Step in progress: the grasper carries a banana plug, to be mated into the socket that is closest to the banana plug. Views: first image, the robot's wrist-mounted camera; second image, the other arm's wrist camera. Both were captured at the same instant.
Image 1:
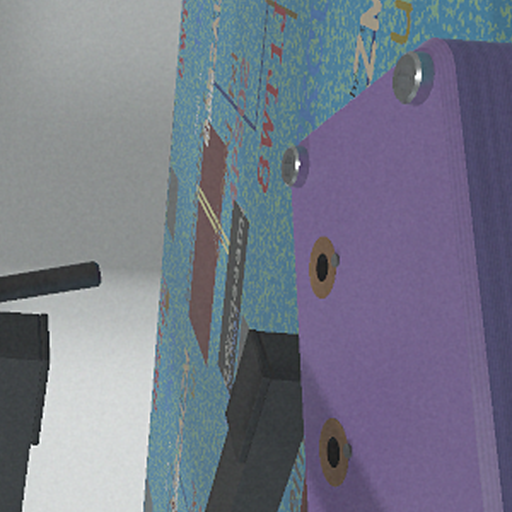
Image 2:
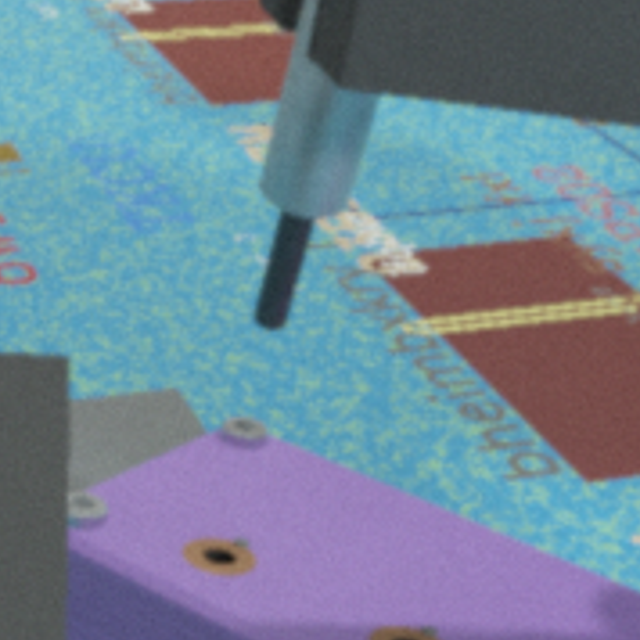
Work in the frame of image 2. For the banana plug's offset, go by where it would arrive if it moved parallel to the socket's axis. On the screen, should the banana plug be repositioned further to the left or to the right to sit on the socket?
It should be repositioned further to the left.
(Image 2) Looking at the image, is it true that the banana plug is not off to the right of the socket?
No
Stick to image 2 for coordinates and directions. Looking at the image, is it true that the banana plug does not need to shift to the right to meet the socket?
Yes
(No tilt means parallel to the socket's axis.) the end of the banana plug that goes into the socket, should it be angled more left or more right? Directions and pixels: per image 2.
right
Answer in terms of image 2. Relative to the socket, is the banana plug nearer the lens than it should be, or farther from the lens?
Nearer
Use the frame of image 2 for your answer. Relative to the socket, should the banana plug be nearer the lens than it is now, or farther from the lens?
Farther
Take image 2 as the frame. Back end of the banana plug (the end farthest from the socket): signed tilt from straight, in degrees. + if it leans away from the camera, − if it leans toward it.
-16°
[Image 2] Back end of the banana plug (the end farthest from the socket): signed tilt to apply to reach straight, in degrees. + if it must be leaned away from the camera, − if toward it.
16°
